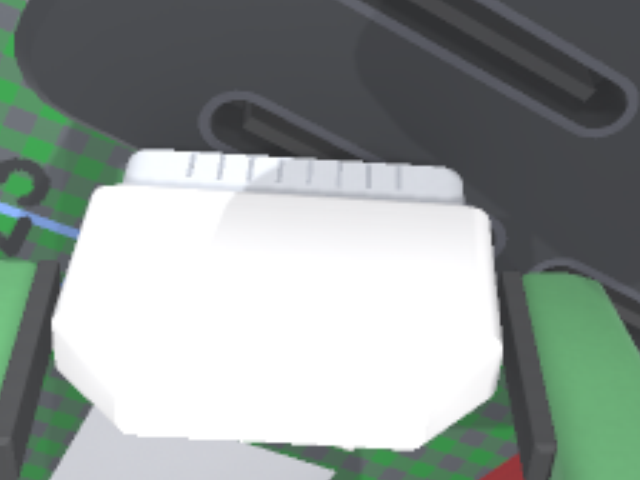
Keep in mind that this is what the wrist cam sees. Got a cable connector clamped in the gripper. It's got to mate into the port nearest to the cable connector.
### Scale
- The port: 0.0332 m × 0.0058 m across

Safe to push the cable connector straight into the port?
Not yet. Swing the cable connector's rear end 2° to the right, pivoting on its leading end. Turn it 30° clockwise, as seen from its rear end. Move the cable connector 6.2 mm to the right and 2.6 mm away from the viewer. Then slide it straight in.
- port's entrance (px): (358, 184)
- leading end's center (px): (295, 176)
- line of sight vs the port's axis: 40°
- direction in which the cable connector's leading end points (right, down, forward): [0.02, -0.56, 0.83]
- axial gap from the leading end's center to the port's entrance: 2.0 mm
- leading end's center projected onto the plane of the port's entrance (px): (296, 163)
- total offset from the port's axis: 6.7 mm
